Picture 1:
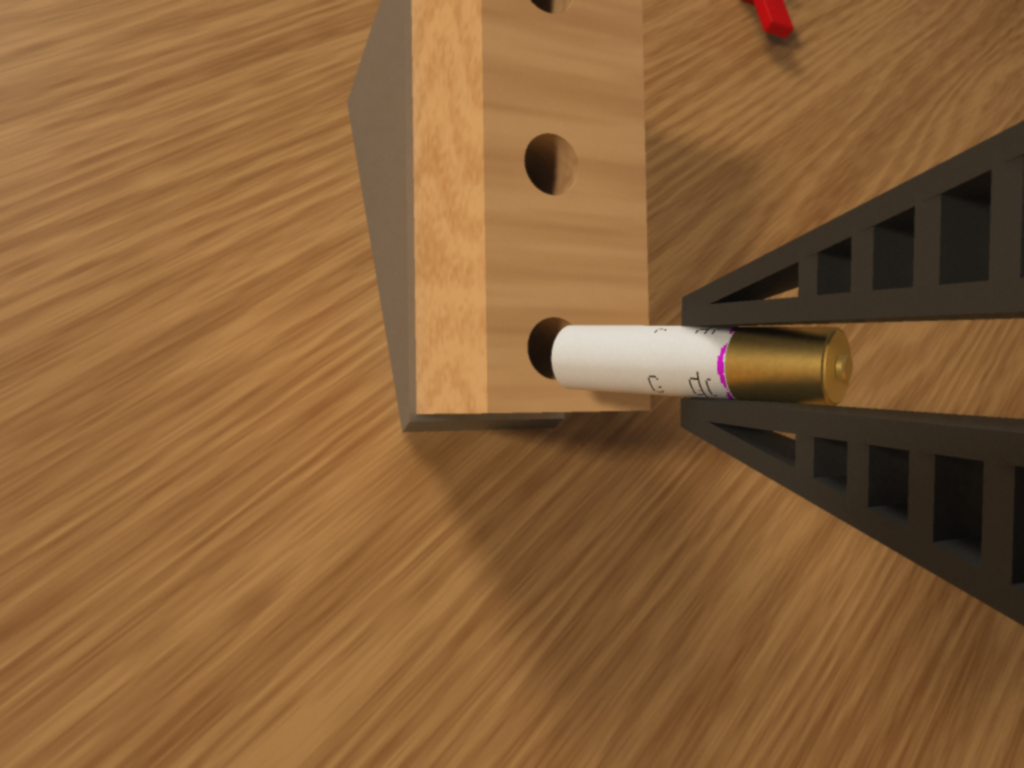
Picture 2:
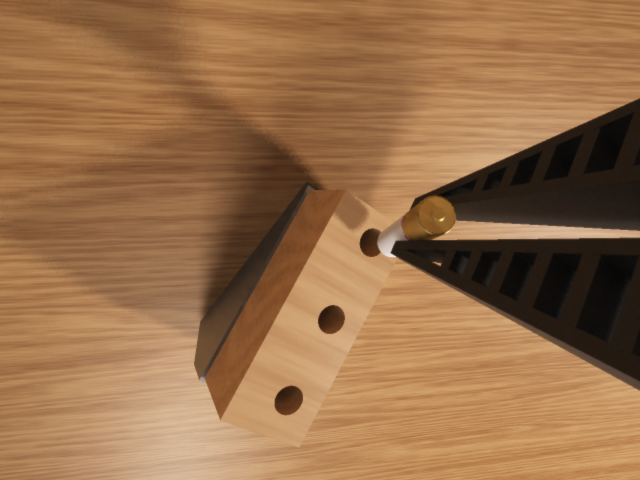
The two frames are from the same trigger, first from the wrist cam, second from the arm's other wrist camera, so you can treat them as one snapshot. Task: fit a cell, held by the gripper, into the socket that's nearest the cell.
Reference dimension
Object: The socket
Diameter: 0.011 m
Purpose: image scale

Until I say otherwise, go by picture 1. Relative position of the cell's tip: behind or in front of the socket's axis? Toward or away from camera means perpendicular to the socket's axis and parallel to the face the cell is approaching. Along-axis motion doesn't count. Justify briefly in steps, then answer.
Picture 1: tip at (569, 357), socket at (555, 348)
Picture 2: tip at (391, 242), socket at (372, 242)
Let g be the gap along the axis, d the offset away from picture 1's camera, and s the offset downward in picture 1
s ≈ 1.8 mm
In picture 1 it looks 2.1 mm out along the axis: 0.49 g + 0.87 d - 0.01 s = 2.1
In picture 2 it looks 6.7 mm out along the axis: 0.53 g - 0.84 d + 0.16 s = 6.7
Solving: g = 8.4 mm, d = -2.3 mm
So: In front

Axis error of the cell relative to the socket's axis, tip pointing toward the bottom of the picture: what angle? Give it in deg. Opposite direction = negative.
-8

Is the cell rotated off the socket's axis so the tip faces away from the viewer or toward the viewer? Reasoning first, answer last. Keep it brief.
If it were straight, the cell would be seen about 30° from end-on
It's seen about 53° from end-on
Its tail end leans 53 - 30 = 23° away from the viewer, so its tip points toward the viewer
So: Toward

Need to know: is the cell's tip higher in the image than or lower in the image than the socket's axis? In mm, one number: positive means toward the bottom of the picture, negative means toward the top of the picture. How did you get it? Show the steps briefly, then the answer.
Tip at (569, 357), socket at (555, 348)
Gap along the axis ≈ 8.5 mm
Pushed straight in, it lands at (545, 360)
Its miss has a component of 10.4 px toward the bottom of the picture
Scale that way ≈ 5.75 px/mm
Offset = 10.4 / 5.75 = 1.8 mm
So: 1.8
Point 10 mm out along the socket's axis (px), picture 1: (584, 344)
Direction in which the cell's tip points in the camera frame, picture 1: [-0.76, -0.05, 0.65]
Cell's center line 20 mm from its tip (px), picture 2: (408, 232)
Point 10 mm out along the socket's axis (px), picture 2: (387, 245)
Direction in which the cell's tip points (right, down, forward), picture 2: [-0.10, 0.17, 0.98]
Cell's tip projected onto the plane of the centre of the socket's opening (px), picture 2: (378, 240)
